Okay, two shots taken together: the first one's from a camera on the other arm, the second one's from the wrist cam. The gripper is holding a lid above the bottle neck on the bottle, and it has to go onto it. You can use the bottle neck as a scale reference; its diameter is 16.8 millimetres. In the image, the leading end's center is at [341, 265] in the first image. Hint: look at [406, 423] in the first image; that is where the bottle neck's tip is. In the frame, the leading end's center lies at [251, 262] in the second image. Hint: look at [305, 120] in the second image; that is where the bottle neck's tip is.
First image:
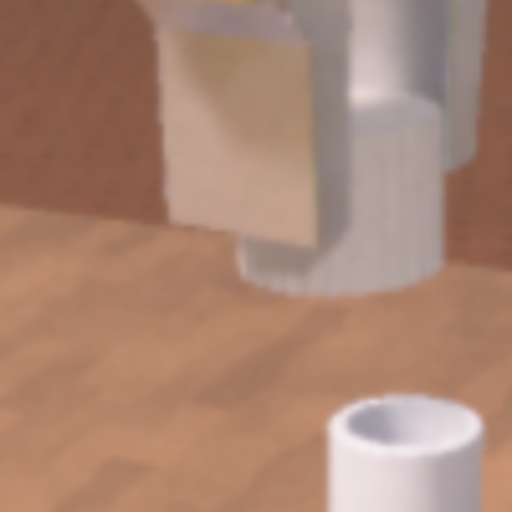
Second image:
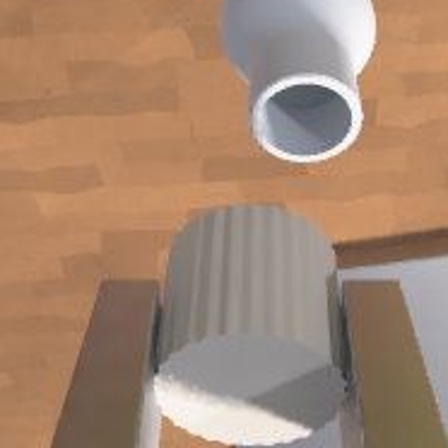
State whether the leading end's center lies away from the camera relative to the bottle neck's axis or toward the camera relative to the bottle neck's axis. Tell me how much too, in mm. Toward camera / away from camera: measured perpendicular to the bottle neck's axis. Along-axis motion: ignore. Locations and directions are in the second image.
away, 12.3 mm

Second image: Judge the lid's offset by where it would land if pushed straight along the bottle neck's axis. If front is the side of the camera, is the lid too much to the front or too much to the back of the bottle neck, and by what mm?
Too much to the back, 12.3 mm.

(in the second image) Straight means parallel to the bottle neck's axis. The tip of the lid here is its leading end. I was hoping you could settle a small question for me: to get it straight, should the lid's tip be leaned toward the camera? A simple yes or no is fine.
No
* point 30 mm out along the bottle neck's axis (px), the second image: [321, 301]
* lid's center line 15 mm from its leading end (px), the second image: [249, 369]
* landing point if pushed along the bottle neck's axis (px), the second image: [252, 184]
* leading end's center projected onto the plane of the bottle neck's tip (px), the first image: [341, 381]
